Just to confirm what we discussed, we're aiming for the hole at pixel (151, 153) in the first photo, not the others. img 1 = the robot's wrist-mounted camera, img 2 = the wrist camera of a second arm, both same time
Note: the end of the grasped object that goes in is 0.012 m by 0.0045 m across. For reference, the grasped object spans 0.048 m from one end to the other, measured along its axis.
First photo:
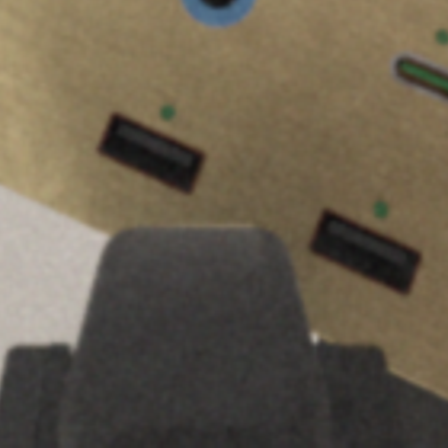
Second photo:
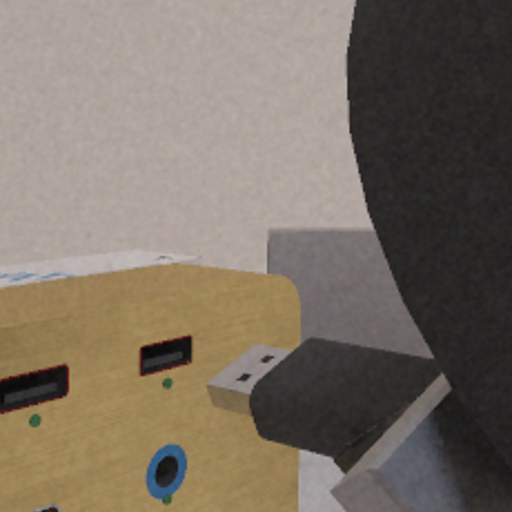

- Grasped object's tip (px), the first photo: (195, 246)
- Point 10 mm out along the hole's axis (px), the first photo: (142, 169)
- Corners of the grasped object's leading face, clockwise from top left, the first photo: (136, 222), (253, 222), (254, 270), (136, 270)
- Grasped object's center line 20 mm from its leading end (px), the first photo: (195, 317)
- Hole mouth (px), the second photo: (166, 355)
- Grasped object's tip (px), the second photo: (234, 374)
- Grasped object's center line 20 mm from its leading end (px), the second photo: (328, 395)
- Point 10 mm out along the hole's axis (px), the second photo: (207, 362)
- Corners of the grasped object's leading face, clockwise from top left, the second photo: (204, 383), (255, 342), (262, 365), (212, 407)
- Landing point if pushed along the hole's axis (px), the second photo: (132, 354)
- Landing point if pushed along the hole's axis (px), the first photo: (206, 194)
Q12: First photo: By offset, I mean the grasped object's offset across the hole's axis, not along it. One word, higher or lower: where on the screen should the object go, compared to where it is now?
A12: higher
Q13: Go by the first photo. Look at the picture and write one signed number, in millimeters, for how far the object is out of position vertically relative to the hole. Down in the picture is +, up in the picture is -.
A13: +4.7 mm
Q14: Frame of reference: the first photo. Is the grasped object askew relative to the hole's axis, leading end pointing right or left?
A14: Left
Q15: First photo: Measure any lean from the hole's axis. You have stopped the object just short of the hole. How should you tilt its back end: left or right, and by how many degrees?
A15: Left, 3°
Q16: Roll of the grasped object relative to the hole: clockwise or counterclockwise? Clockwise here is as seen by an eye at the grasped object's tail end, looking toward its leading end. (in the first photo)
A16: Counterclockwise
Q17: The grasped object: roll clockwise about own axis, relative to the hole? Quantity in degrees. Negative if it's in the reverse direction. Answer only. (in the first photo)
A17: -23
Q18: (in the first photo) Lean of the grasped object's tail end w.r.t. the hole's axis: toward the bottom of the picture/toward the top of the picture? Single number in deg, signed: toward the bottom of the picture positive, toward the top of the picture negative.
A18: 1
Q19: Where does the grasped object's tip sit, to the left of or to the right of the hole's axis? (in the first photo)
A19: Right
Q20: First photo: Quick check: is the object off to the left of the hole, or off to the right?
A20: It's off to the right.
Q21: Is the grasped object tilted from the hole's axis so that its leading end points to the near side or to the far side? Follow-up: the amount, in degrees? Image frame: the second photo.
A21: 4° to the far side
